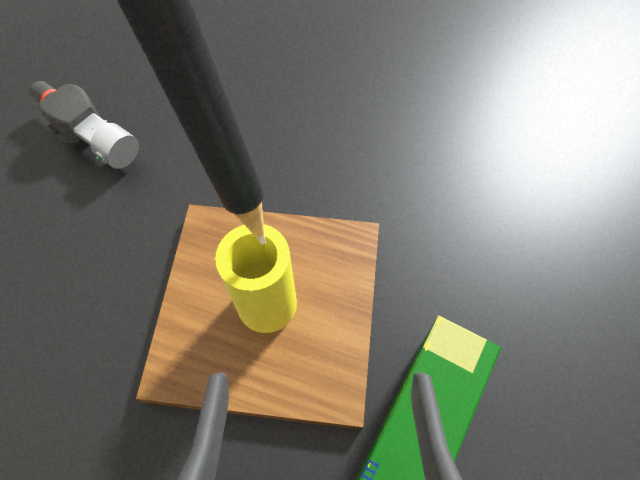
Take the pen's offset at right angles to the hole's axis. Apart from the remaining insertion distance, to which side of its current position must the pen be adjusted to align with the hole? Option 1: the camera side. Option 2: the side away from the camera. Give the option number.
1
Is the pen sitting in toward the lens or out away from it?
out
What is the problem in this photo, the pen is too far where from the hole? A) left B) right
B
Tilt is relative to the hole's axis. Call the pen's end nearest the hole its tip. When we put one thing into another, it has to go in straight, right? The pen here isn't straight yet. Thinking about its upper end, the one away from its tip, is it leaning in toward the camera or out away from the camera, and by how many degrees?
Out away from the camera, 5.9 degrees.
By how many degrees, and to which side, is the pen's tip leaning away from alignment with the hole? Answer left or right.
5.6 degrees, right
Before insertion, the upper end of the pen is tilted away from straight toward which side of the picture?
Left
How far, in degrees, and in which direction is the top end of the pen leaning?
5.6° to the left
